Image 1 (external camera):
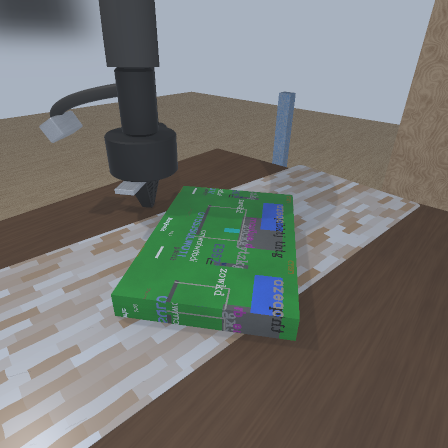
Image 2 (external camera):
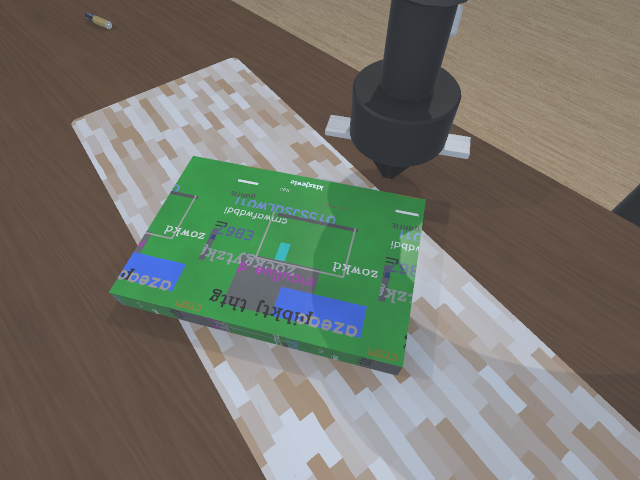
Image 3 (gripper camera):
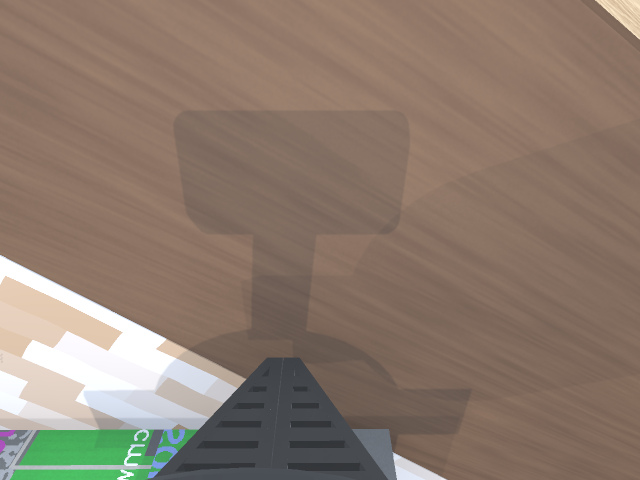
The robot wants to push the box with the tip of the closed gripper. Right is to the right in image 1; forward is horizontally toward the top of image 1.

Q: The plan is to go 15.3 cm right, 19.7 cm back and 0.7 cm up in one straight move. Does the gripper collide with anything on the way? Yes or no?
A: Yes
